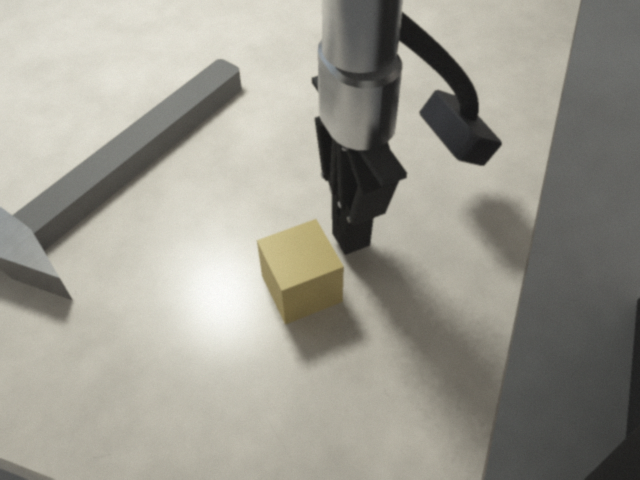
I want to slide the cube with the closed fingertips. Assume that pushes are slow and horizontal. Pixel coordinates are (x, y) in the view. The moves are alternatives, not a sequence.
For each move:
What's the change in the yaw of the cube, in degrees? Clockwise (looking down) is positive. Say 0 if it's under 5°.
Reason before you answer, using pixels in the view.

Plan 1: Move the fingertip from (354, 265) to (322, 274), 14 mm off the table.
Center of mass: (300, 271)
Looking along the push, its line passes 1 mm left of the center of mass.
That leaves almost no lever to turn it.
Answer: 0

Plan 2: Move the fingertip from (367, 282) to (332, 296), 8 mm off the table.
Center of mass: (300, 271)
Looking along the push, its line passes 20 mm left of the center of mass.
Pushing on the left turns it clockwise.
Answer: 10
